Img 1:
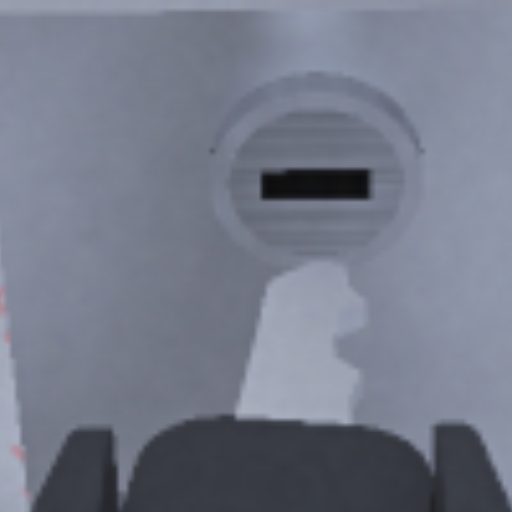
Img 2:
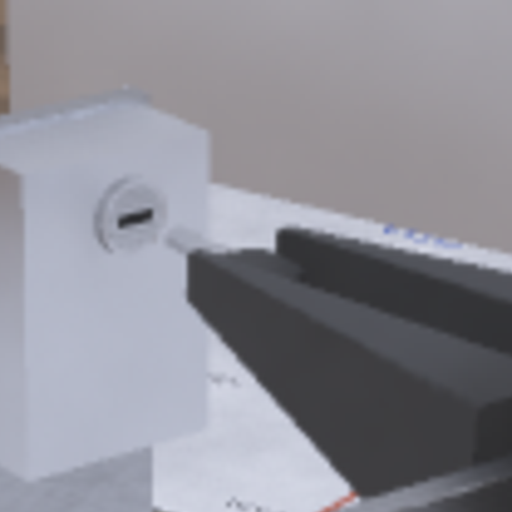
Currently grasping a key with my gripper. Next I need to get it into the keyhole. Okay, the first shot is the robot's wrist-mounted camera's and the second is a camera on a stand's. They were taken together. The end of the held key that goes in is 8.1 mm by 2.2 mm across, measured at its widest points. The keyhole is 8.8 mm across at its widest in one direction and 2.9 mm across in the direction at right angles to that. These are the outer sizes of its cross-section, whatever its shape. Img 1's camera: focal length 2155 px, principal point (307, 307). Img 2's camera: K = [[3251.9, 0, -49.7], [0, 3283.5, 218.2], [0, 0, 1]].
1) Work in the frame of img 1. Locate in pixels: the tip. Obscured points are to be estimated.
(328, 273)
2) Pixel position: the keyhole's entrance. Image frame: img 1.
(316, 184)
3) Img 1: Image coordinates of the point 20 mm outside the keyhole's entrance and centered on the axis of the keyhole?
(317, 334)
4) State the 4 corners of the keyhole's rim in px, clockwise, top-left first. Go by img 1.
(261, 170), (371, 169), (371, 199), (261, 200)
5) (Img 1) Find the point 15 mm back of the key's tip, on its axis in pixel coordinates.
(302, 397)
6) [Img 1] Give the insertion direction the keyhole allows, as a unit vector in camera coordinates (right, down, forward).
[0.00, -0.59, 0.81]
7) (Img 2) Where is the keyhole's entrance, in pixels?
(135, 218)
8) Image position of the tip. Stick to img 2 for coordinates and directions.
(175, 232)
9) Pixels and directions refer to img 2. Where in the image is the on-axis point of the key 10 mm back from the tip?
(199, 246)
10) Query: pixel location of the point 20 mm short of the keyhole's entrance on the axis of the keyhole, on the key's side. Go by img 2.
(191, 244)
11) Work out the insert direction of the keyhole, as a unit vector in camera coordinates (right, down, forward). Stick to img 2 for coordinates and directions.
[-0.54, -0.27, 0.80]
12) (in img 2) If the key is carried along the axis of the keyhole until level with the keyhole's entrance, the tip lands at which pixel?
(138, 214)
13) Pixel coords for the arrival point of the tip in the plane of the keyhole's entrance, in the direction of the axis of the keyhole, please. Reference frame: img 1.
(326, 177)
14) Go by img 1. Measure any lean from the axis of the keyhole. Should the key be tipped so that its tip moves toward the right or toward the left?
Its tip should move toward the left.
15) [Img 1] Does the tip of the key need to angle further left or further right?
Further left
